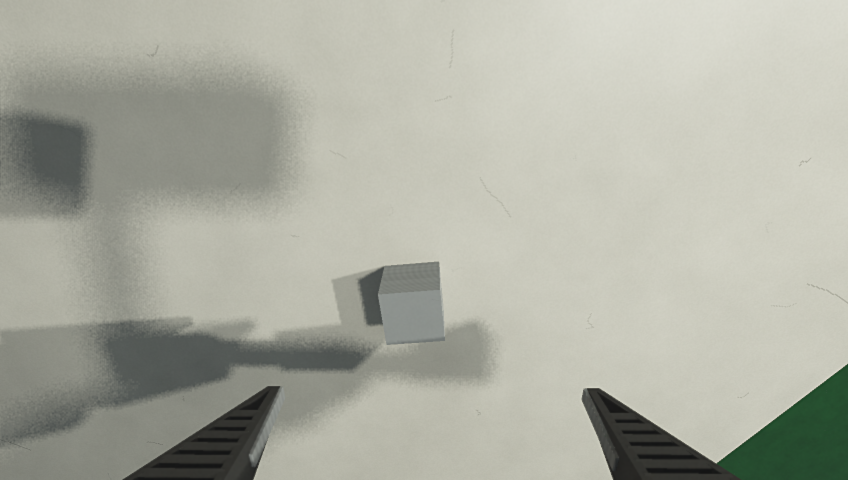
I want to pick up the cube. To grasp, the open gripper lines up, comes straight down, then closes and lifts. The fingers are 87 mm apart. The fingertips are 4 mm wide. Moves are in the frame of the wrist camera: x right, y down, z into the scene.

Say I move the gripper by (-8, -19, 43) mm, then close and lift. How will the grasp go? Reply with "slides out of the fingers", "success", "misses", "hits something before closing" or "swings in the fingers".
success

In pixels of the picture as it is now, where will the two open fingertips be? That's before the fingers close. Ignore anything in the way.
(302, 305) and (520, 305)

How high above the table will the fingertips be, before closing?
15 mm
